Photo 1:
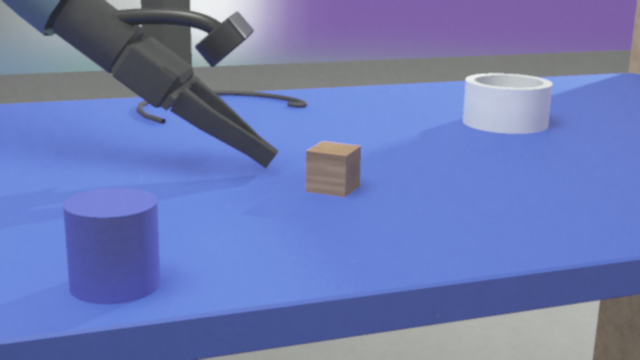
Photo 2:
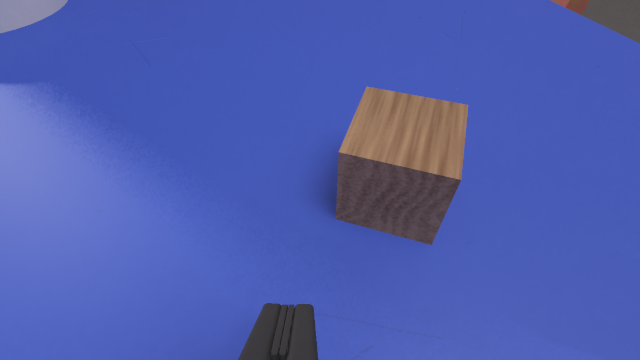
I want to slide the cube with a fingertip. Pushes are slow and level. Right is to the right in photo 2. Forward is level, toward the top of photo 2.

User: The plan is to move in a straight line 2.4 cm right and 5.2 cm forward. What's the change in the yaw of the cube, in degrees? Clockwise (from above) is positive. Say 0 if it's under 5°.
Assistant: 16

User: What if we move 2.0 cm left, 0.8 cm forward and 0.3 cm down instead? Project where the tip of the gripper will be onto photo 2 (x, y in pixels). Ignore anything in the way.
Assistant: (220, 306)
